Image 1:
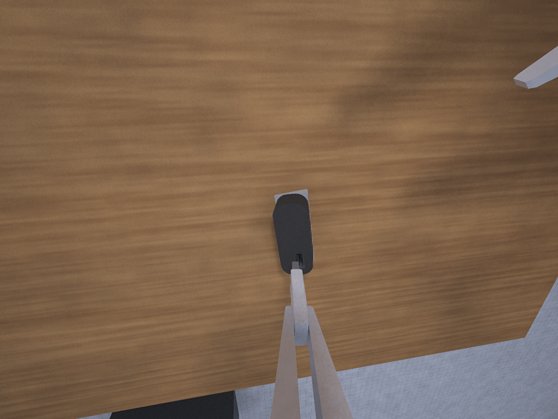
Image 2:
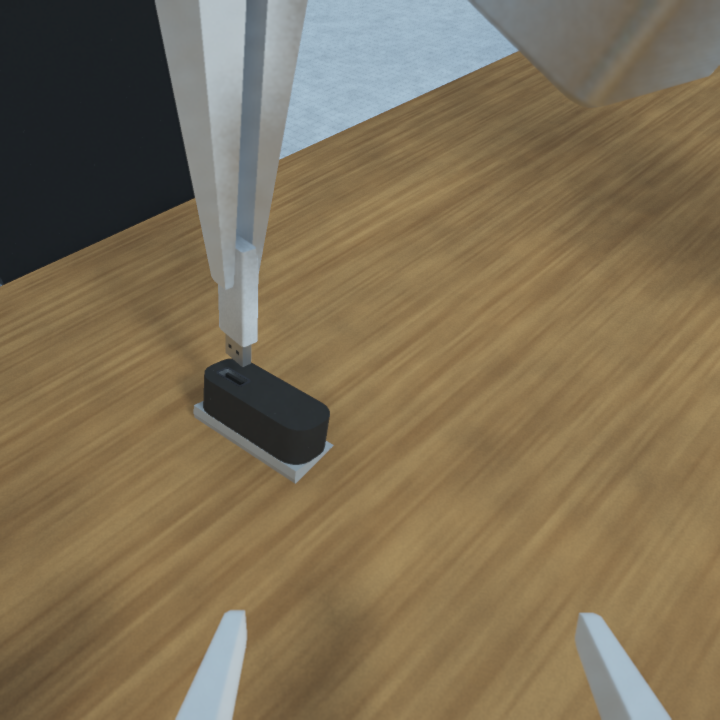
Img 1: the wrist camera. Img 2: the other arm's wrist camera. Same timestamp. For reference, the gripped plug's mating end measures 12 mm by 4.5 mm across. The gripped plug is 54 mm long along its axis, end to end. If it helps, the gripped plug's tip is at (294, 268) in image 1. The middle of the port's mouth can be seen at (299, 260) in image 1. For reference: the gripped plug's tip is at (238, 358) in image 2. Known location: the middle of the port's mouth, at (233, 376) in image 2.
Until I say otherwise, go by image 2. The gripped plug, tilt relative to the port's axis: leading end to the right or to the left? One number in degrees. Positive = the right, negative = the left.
3

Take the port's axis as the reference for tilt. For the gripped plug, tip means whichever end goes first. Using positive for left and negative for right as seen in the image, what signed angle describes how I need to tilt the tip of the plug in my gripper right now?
3°

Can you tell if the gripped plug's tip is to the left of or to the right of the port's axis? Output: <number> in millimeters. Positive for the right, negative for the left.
1.5

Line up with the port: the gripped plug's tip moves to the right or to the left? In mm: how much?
1.5 mm left

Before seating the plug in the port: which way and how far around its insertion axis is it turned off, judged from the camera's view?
clockwise 8°

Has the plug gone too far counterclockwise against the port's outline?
No

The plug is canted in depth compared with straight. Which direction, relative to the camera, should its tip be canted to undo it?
Toward the camera

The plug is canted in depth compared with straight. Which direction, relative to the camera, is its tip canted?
Away from the camera

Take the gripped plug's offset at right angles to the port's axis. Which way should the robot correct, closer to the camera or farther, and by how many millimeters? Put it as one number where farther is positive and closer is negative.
-2.3 mm
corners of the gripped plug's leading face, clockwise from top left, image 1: (291, 261), (298, 261), (297, 275), (291, 275)
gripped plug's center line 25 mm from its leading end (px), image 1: (297, 293)
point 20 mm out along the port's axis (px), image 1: (297, 280)
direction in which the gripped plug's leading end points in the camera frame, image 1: [0.00, -0.38, 0.92]
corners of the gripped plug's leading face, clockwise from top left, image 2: (225, 353), (234, 349), (251, 363), (242, 367)
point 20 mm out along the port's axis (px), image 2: (236, 334)
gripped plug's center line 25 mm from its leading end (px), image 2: (237, 308)
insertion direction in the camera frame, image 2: [-0.15, 0.85, 0.50]
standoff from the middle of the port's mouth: 7.7 mm
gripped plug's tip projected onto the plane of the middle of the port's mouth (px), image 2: (237, 373)
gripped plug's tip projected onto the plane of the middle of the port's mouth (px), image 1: (295, 261)

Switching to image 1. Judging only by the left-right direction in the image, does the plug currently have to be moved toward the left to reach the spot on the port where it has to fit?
No
